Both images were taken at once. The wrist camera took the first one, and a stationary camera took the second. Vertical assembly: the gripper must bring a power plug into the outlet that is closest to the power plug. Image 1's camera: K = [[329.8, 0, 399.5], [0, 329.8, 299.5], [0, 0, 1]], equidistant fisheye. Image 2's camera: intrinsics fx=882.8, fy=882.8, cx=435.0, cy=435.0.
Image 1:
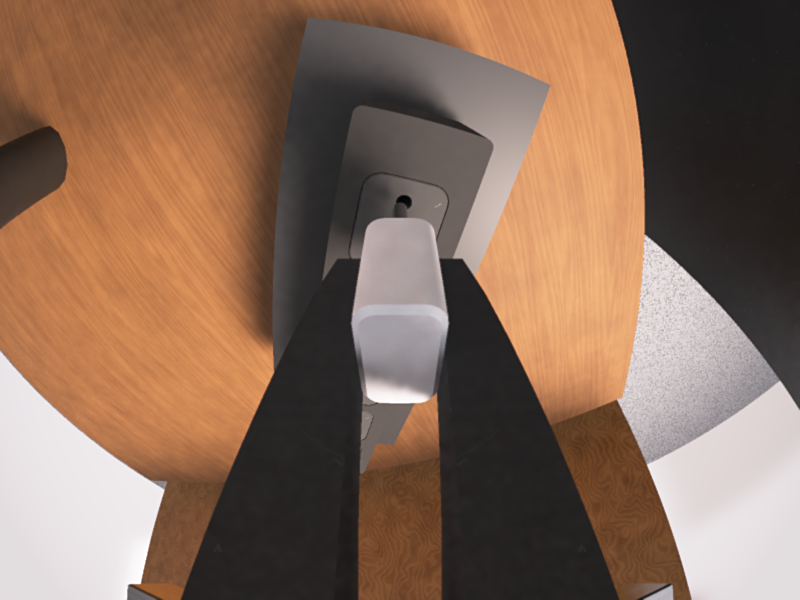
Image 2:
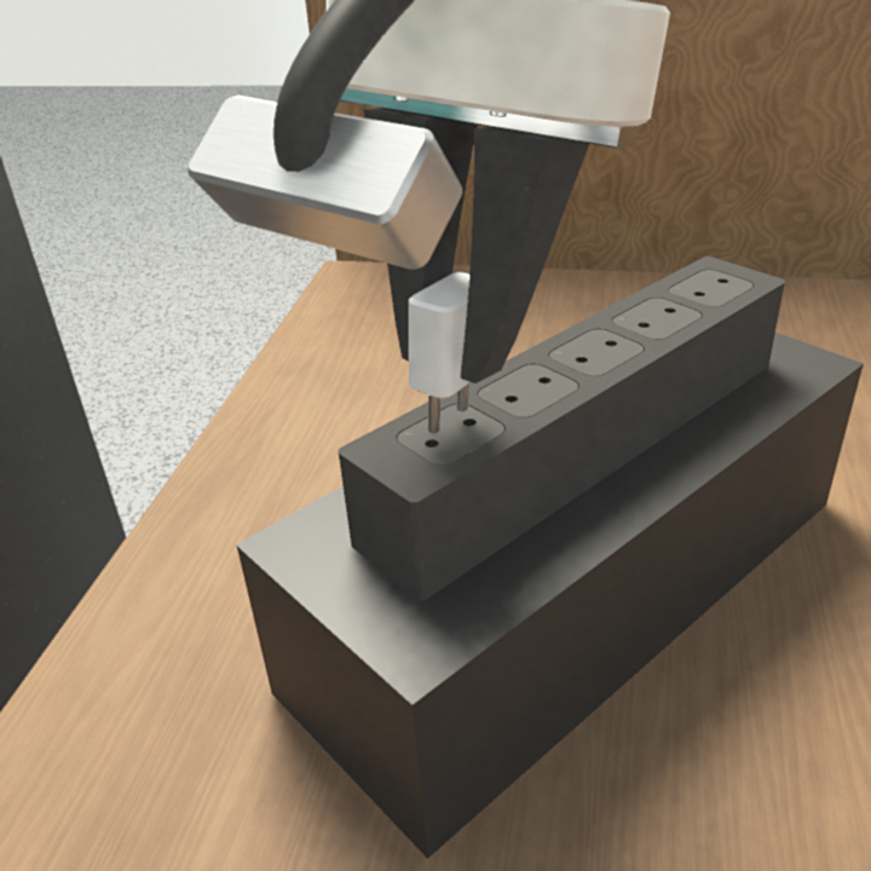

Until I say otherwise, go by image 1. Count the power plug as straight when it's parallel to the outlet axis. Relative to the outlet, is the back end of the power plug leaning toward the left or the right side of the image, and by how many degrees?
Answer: Toward the left side, 2 degrees

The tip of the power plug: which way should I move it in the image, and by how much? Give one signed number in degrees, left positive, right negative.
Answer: 2°

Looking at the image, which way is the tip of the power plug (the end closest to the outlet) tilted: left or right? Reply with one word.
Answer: right

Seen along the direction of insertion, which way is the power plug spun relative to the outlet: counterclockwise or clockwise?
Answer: It's spun counterclockwise.

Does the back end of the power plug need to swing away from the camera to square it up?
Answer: No

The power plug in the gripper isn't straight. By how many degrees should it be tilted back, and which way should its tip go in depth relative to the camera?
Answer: 5°, tip away from the camera

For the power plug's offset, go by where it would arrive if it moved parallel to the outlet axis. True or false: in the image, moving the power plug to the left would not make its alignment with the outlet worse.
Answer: True
